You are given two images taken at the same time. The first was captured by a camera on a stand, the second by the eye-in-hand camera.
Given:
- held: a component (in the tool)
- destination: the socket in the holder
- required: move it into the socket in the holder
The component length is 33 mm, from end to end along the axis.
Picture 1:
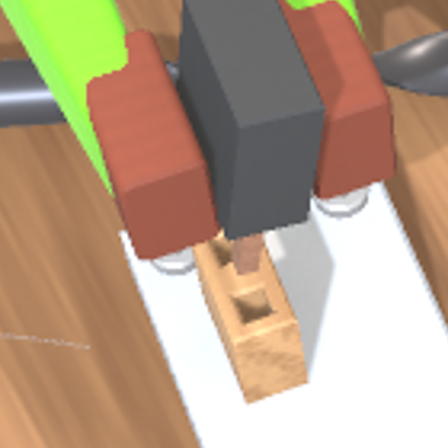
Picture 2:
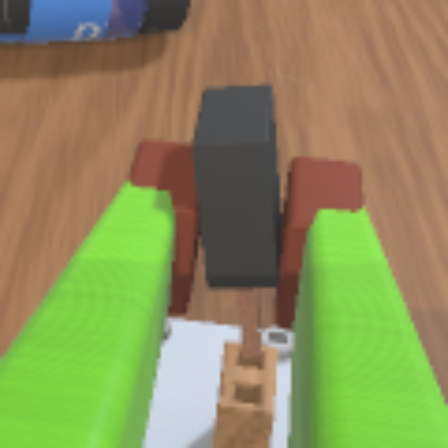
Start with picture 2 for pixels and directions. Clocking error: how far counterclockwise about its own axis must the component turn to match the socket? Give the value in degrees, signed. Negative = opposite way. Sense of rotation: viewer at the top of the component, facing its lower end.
0
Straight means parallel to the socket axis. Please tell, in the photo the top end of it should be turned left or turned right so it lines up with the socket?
right
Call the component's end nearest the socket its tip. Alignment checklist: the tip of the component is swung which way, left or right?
right
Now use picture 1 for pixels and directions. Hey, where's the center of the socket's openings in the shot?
(241, 274)
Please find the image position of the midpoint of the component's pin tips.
(232, 235)
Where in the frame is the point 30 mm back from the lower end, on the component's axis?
(251, 69)
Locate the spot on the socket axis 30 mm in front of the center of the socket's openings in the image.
(211, 130)
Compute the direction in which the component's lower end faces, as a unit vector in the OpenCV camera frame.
[-0.18, 0.47, 0.86]
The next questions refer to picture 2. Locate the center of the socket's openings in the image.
(248, 375)
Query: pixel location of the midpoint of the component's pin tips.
(253, 334)
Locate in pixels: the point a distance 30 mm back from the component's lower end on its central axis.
(235, 136)
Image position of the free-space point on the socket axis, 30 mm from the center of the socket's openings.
(272, 187)
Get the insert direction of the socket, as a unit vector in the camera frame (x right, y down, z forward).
[-0.07, 0.88, 0.48]
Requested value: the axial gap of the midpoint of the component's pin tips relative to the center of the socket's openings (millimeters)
7 mm
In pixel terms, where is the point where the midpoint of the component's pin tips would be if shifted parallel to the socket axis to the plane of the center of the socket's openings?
(248, 378)
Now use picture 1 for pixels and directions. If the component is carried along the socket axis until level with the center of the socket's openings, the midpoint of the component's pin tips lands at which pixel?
(239, 268)
